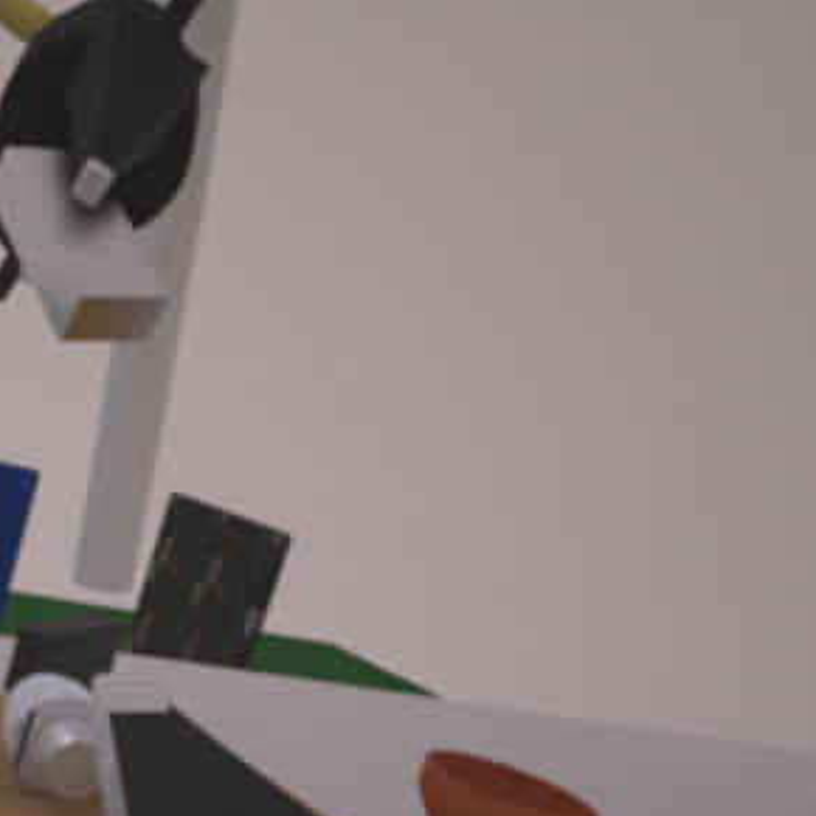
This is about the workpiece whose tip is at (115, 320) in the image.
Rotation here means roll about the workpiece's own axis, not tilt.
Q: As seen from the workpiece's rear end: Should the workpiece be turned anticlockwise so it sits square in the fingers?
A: yes
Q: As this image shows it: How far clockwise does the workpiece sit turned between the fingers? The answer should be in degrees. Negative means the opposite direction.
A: -13
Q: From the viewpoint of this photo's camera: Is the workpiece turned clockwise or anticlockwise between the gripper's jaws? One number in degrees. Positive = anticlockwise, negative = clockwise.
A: 13
